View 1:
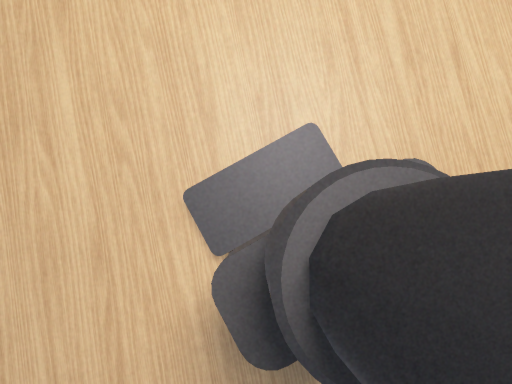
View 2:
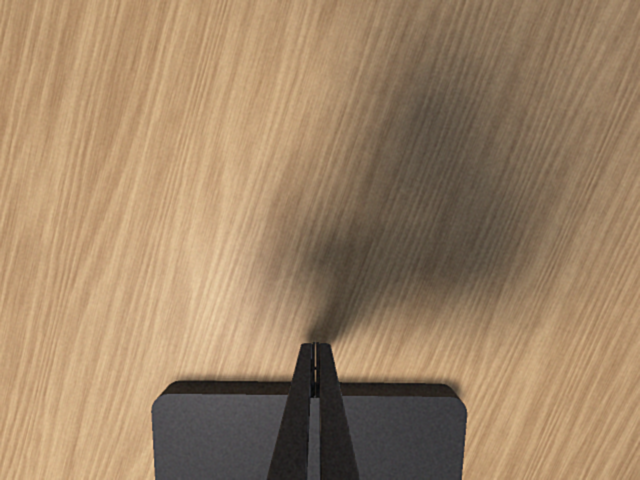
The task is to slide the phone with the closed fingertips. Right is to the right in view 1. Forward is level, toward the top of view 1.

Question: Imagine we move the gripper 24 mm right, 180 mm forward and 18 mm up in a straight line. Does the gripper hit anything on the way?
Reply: Yes
